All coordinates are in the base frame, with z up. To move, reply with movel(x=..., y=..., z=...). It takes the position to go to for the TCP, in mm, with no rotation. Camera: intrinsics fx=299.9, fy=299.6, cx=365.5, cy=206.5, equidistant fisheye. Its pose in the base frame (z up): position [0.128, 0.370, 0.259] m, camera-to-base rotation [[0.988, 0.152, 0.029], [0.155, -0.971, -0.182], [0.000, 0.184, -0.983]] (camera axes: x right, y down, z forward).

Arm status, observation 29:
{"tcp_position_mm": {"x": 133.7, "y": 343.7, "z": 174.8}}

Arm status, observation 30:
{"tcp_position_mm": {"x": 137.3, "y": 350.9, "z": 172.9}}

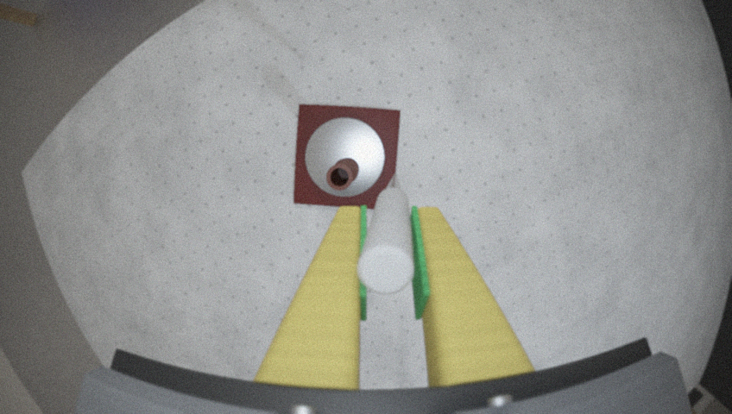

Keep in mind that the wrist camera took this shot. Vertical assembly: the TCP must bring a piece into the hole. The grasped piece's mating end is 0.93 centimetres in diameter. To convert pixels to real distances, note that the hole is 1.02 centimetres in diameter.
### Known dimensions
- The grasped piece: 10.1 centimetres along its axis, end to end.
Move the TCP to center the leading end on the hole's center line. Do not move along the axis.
movel(x=108.0, y=344.7, z=172.9)

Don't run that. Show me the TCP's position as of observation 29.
{"x": 133.7, "y": 343.7, "z": 174.8}
